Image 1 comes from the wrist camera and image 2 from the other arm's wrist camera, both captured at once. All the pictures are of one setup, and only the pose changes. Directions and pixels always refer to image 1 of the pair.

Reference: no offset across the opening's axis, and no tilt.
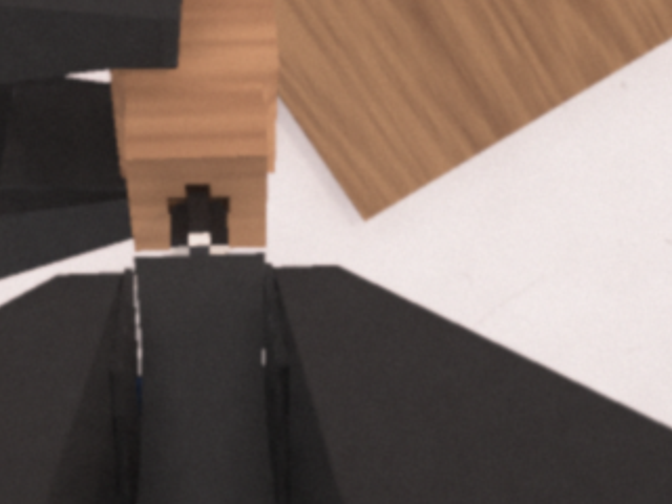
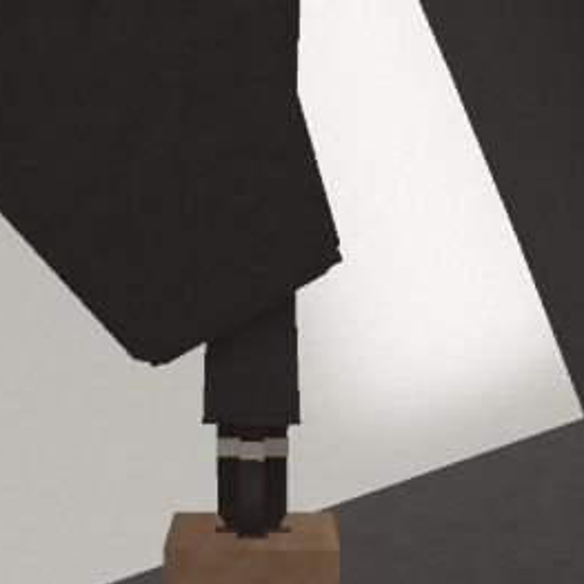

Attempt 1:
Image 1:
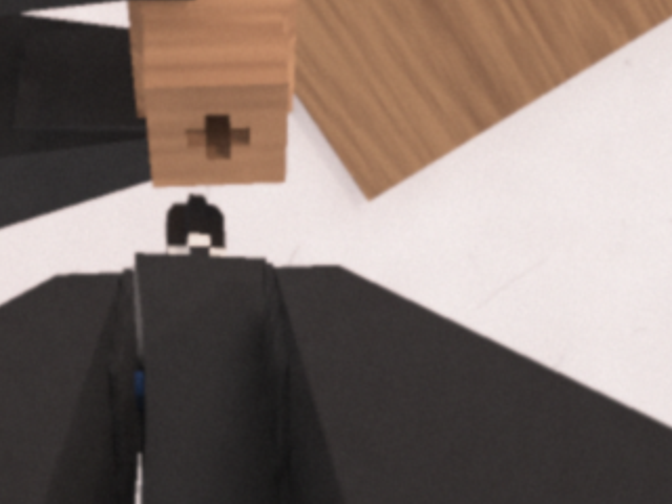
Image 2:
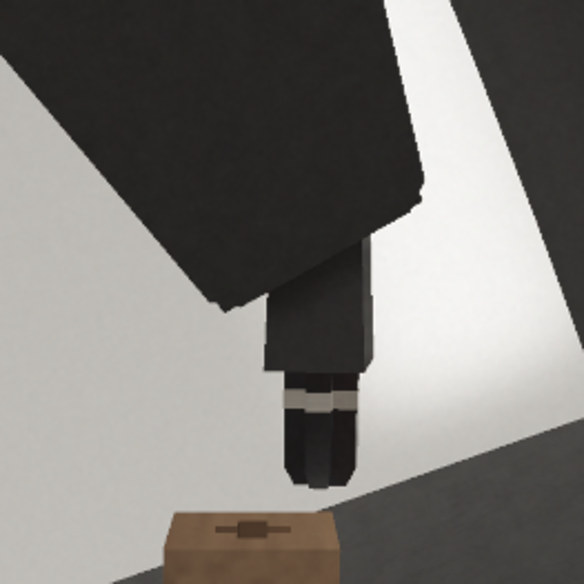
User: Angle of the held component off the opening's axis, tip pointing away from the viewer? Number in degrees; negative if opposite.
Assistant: 0
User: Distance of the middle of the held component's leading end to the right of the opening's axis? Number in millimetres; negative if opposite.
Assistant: -2.4
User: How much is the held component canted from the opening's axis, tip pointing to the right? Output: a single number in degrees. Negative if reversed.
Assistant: 0
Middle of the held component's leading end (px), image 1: (193, 208)
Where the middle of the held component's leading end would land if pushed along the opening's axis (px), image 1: (192, 176)

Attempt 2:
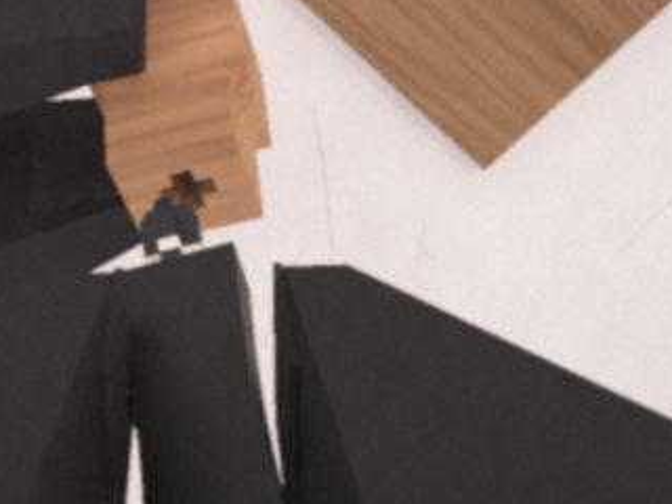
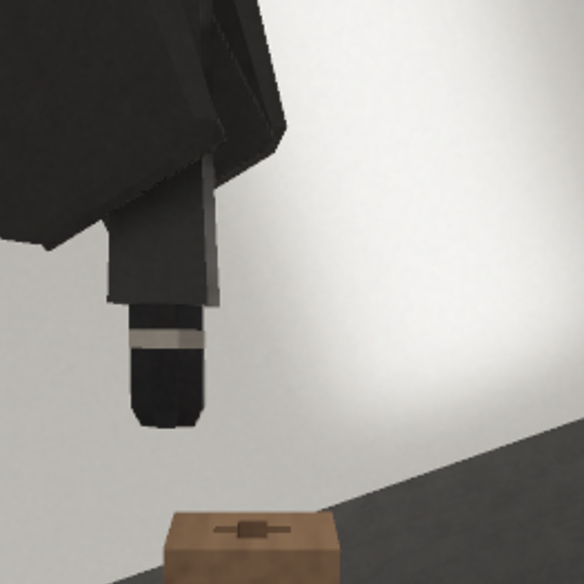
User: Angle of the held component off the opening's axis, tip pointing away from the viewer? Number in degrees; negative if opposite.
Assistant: 1
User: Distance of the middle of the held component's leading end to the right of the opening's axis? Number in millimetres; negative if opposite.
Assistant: -1.9
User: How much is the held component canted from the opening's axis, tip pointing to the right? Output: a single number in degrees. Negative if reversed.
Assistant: -5
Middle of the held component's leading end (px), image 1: (167, 211)
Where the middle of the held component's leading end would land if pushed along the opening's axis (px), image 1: (164, 151)

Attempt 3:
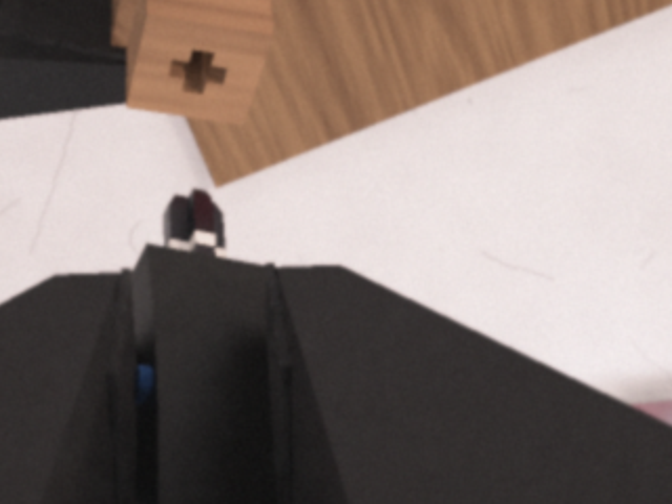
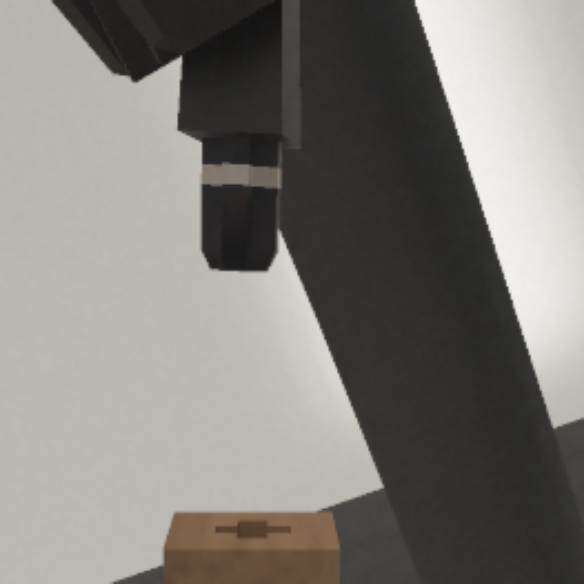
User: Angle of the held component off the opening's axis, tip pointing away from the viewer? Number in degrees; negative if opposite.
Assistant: -2
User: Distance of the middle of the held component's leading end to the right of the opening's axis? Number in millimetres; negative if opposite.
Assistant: -0.8
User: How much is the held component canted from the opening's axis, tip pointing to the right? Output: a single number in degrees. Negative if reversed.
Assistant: -1
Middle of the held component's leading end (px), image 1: (192, 202)
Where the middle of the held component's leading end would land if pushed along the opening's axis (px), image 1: (189, 64)
